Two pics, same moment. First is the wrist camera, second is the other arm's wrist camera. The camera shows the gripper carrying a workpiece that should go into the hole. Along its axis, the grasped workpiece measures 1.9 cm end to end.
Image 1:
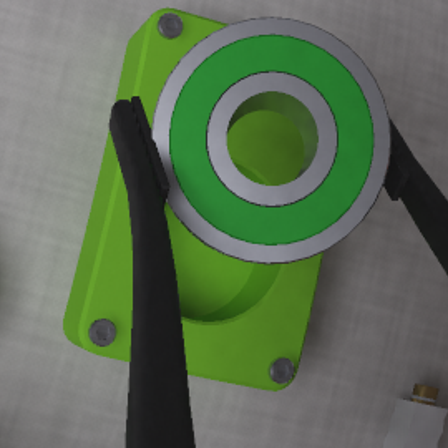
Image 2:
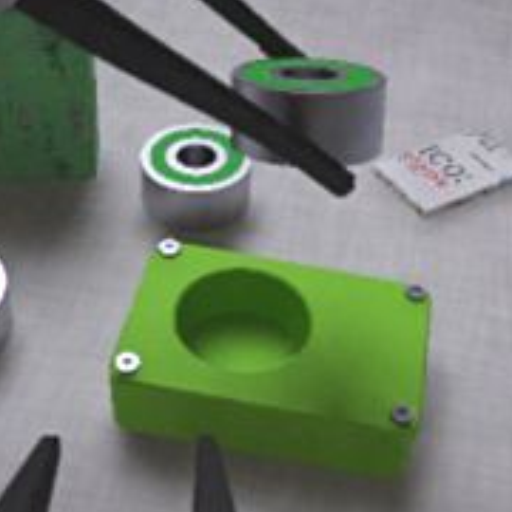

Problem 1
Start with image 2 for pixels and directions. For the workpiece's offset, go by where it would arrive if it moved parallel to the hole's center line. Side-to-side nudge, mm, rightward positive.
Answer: -12.3 mm
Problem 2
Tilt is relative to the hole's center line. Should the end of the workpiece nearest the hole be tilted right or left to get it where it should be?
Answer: left
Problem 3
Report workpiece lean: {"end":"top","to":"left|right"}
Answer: {"end":"top","to":"left"}
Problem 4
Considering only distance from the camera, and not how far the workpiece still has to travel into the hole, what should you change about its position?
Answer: Move it closer to the camera
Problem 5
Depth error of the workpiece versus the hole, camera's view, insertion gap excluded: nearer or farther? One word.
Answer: farther
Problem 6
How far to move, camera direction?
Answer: 11.8 mm toward the camera.
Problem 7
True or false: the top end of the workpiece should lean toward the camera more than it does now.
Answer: True
